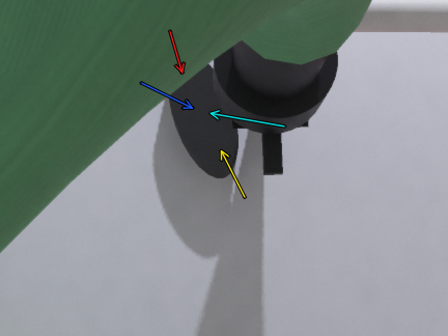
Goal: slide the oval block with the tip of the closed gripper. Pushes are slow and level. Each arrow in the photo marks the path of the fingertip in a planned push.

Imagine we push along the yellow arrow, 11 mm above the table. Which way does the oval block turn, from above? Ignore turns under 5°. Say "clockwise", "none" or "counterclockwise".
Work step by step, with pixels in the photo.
The push goes from [244, 197] to [221, 150].
In the photo, it goes mostly up.
The center of mass is at [202, 114].
The push's line passes through the center of mass.
Pushing up, through the center of mass, slides it with almost no turn.
Answer: none
